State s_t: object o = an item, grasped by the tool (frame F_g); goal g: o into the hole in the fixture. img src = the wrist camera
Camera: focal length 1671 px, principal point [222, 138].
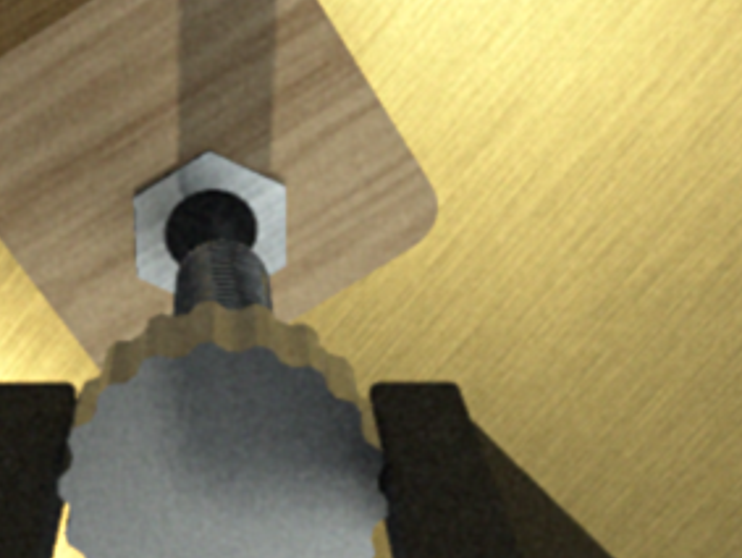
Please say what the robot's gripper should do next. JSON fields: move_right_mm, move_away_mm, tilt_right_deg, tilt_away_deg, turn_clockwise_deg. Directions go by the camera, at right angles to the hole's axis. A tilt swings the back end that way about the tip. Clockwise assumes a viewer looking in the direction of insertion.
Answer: {"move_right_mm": 0.6, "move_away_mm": -1.8, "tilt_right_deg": 5, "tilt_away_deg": 11, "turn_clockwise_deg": 0}

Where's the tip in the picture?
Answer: [222, 284]

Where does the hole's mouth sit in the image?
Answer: [211, 232]

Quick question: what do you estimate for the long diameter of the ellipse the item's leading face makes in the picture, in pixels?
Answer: 94 px

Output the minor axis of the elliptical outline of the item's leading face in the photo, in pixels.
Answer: 89 px

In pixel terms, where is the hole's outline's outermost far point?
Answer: [223, 272]

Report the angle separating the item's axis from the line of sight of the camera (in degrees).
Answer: 18°

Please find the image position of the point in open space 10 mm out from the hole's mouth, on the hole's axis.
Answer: [222, 266]

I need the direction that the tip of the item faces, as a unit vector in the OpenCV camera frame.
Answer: [0.00, -0.22, 0.97]

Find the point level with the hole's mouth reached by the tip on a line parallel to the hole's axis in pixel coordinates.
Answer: [210, 245]
